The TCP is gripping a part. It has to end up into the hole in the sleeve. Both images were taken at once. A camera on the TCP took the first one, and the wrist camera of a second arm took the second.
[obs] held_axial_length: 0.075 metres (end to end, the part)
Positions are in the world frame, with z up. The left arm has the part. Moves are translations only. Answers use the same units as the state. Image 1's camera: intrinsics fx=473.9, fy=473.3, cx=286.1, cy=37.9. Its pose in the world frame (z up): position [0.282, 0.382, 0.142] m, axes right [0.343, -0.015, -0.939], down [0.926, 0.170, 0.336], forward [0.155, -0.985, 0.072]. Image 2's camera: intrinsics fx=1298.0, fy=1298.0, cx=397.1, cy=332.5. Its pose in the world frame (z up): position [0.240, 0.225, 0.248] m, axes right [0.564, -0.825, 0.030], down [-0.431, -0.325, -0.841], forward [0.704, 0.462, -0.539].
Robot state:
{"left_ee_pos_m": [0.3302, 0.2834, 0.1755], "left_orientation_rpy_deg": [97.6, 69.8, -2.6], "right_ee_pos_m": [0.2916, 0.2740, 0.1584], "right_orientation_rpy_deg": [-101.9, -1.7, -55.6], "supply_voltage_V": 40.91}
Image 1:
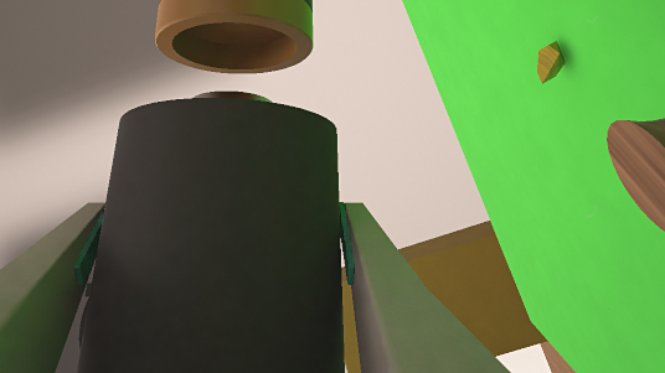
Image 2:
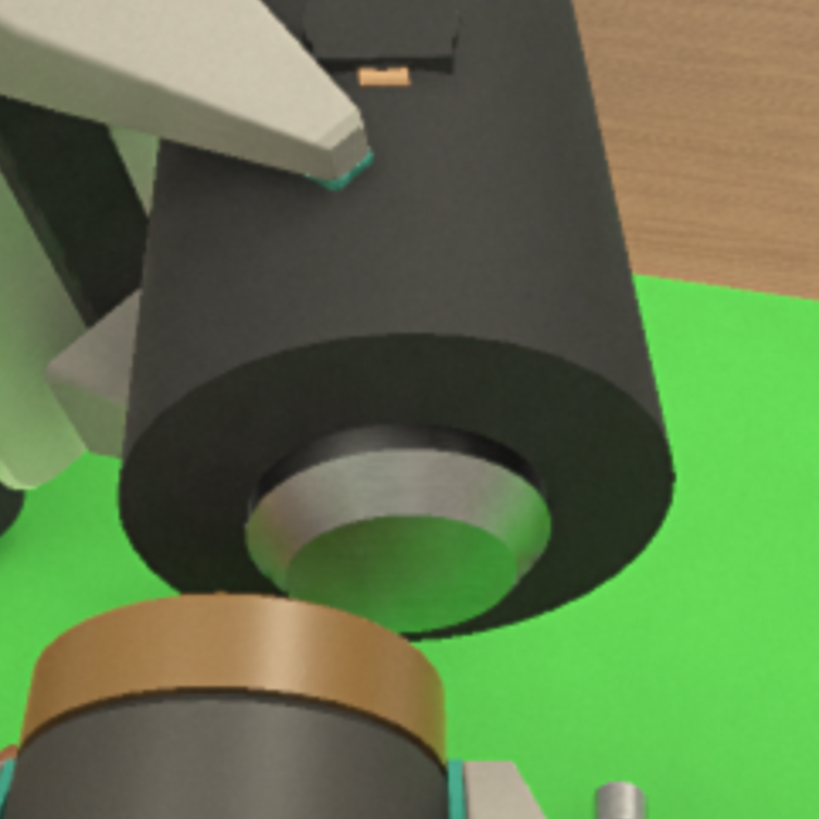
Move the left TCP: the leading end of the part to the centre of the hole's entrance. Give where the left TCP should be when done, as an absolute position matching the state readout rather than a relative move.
[0.3164, 0.2904, 0.1686]
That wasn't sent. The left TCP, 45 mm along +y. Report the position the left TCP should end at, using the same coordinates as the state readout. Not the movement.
[0.3302, 0.3284, 0.1755]
